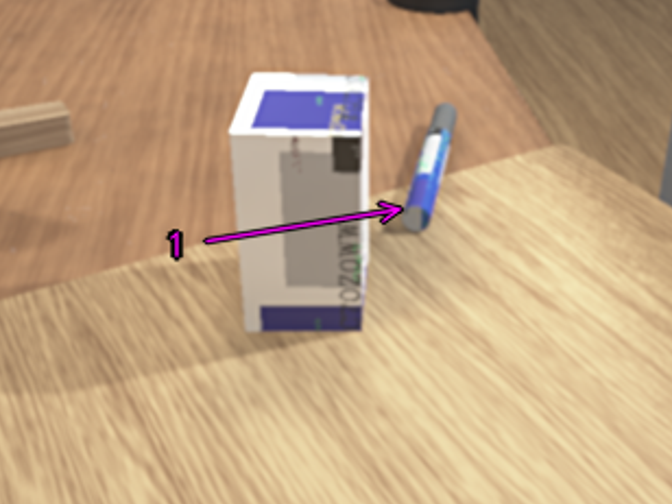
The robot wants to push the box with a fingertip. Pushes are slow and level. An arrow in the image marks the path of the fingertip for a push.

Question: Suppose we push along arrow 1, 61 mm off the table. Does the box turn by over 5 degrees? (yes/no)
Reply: yes
